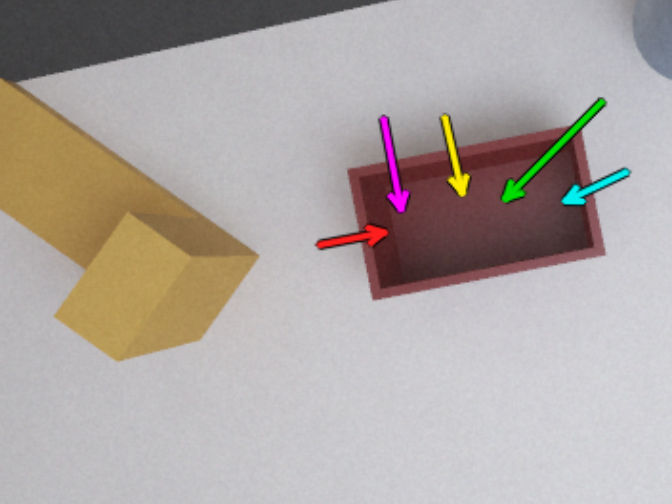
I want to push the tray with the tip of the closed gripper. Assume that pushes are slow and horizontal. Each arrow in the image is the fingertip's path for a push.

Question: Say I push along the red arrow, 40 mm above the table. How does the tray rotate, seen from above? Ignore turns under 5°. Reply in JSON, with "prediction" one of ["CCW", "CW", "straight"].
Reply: {"prediction": "straight"}

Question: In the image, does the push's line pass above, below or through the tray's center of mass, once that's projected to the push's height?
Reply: Through it

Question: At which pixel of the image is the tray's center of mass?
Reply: [483, 215]

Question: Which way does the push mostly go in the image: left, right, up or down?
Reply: right

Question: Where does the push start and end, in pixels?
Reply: From [319, 244] to [384, 232]
